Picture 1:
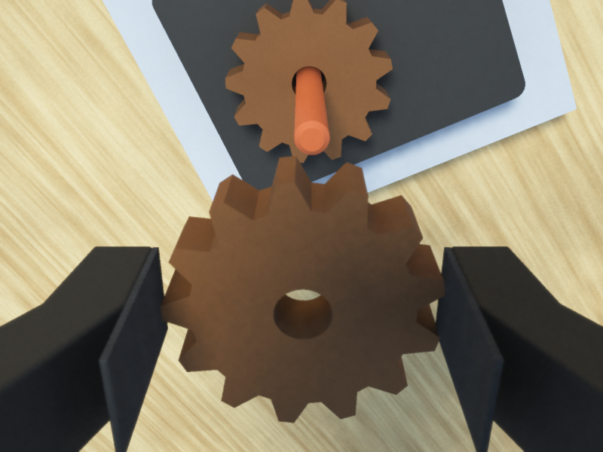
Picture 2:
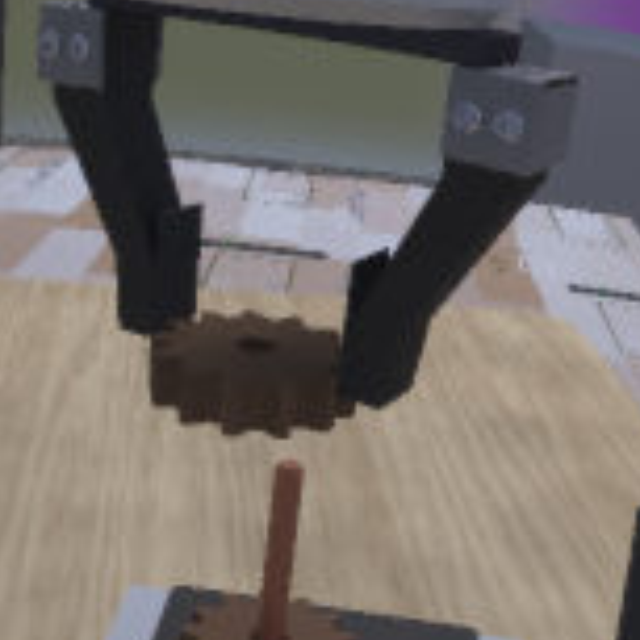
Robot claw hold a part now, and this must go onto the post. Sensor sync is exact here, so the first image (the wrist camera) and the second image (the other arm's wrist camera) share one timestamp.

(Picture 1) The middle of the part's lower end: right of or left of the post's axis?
Left

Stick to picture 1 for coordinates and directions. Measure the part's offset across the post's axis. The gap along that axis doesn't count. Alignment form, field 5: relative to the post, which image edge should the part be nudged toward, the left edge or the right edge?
Right edge

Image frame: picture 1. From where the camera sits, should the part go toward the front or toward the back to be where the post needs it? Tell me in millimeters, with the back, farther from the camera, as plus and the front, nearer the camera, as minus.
-18 mm

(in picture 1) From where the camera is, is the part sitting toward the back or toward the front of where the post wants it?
back
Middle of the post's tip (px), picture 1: [312, 139]
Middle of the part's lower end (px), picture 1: [303, 277]
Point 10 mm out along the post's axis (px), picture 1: [312, 156]
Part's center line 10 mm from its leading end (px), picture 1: [303, 309]
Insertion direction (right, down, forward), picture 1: [0.00, -0.43, 0.90]
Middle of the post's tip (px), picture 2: [290, 464]
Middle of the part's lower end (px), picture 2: [252, 395]
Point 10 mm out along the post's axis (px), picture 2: [294, 425]
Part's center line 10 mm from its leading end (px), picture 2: [255, 352]
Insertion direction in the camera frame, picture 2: [-0.09, 0.89, 0.44]
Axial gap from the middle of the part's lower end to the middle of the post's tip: 23 mm
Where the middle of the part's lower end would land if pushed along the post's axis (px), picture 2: [243, 488]
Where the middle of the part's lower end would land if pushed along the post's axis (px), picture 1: [303, 222]

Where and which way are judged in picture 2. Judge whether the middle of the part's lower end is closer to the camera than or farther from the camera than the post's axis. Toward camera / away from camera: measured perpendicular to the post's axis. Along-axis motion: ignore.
Closer
